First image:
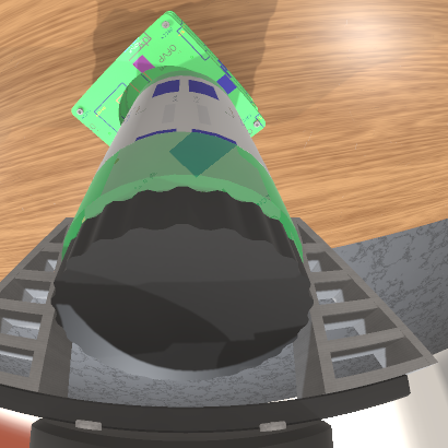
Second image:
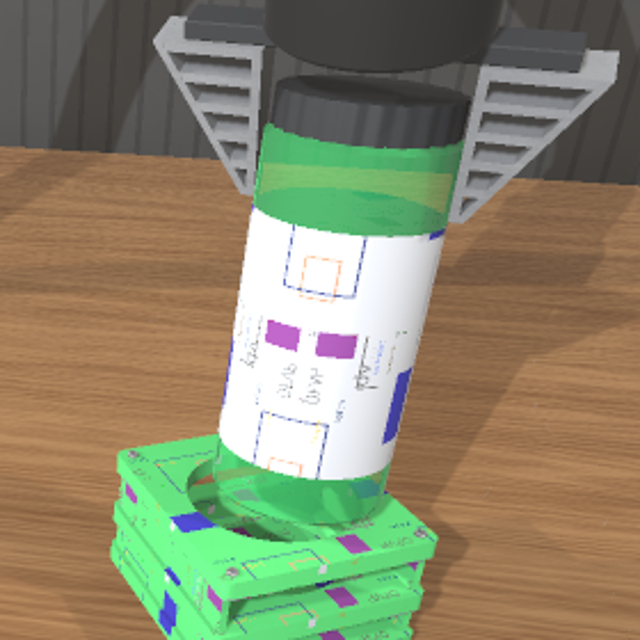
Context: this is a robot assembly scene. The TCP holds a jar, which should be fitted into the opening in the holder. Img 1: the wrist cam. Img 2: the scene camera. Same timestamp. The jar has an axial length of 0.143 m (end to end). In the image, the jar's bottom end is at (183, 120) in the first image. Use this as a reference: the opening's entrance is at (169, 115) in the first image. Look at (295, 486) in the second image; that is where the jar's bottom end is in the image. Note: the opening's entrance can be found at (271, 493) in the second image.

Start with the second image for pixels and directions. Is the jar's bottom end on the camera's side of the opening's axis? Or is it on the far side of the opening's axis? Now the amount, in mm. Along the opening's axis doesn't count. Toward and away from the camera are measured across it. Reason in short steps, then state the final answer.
The second image: leading end at (295, 486), opening at (271, 493)
The first image: leading end at (183, 120), opening at (169, 115)
Let g be the gap along the axis, d the offset away from the second image's camera, and s the offset to the right in the second image
s ≈ 8.4 mm
In the second image it looks 4.3 mm out along the axis: 0.85 g + 0.52 d - 0.01 s = 4.3
In the first image it looks 1.9 mm out along the axis: 0.37 g - 0.9 d - 0.24 s = 1.9
Solving: g = 6.2 mm, d = -1.8 mm
So: 1.8 mm to the camera's side

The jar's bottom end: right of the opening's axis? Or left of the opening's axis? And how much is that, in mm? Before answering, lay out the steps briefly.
Leading end at (295, 486), opening at (271, 493)
Gap along the axis ≈ 6.1 mm
Pushed straight in, it lands at (292, 499)
Its miss has a component of 22.6 px right
Scale that way ≈ 2.69 px/mm
Offset = 22.6 / 2.69 = 8.4 mm
So: 8.4 mm right

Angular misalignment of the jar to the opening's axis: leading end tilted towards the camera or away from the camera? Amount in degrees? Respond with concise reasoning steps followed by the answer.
If it were straight, the jar would be seen about 59° from end-on
It's seen about 63° from end-on
Its back end leans 63 - 59 = 4° away from the camera, so its leading end points towards the camera
So: 4° towards

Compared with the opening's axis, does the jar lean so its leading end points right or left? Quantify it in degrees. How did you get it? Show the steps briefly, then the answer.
Leading end at (295, 486)
50 mm back along its center line: (319, 363)
If it were straight, that would be at (316, 367)
The difference has a component of 2.0 px right
At about 2.91 px/mm, that's 2.0 / 2.91 = 0.7 mm
Its back end leans asin(0.7 / 50) = 1° that way, so its leading end points left
So: 1° left
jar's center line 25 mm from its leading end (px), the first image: (183, 134)
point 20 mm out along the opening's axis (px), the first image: (167, 128)
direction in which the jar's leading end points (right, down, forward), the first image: [-0.01, -0.53, 0.85]
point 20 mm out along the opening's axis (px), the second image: (278, 449)
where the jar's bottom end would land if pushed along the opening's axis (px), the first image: (183, 116)

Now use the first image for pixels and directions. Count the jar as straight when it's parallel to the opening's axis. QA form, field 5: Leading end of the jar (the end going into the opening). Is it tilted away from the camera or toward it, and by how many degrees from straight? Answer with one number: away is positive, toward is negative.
4°

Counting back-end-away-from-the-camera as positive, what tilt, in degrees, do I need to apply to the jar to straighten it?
4 degrees
